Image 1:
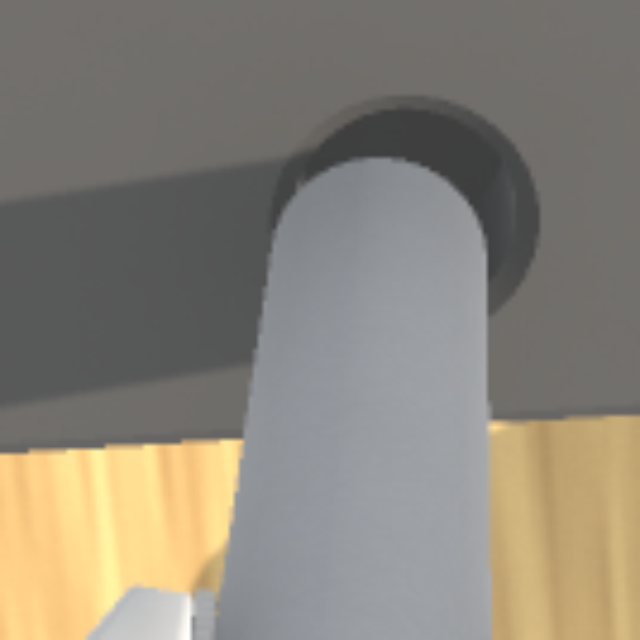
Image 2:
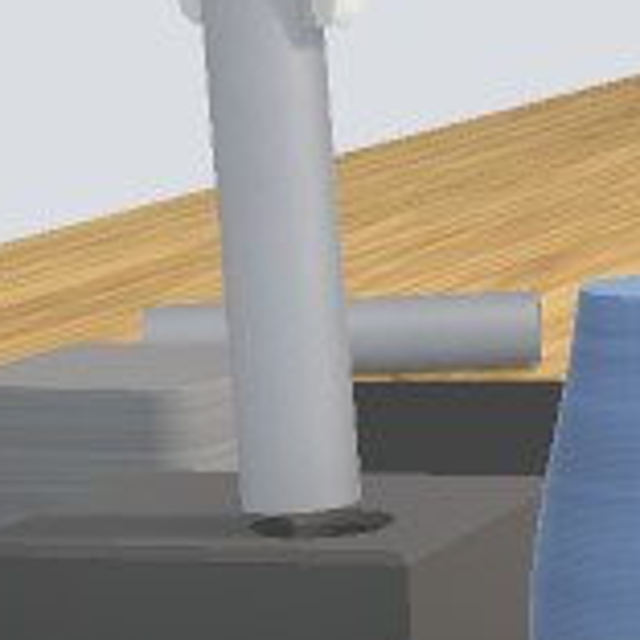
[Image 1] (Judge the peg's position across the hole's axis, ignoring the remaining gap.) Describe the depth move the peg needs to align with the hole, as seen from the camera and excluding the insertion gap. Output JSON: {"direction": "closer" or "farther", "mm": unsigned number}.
{"direction": "closer", "mm": 2}
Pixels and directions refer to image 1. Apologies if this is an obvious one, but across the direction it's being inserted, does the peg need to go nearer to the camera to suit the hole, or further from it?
nearer
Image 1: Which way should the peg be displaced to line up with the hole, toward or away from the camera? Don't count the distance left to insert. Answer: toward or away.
toward
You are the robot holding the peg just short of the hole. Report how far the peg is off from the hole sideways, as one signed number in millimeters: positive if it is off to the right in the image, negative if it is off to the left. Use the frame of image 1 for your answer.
-2 mm
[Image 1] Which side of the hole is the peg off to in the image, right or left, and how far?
Left, 2 mm
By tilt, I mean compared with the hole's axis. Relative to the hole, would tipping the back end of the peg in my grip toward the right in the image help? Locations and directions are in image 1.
Yes
